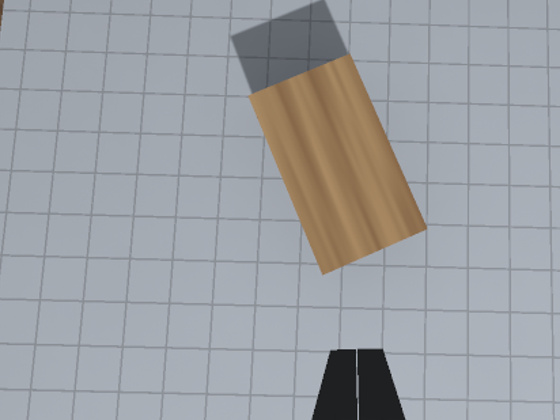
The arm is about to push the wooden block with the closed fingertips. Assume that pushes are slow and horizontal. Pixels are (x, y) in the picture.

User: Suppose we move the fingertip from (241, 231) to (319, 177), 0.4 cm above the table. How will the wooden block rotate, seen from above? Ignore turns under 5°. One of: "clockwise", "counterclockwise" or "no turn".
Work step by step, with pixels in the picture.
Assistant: In the picture, it goes mostly right.
The center of mass is at (337, 164).
The push's line passes through the center of mass.
Pushing right, through the center of mass, slides it with almost no turn.
Answer: no turn
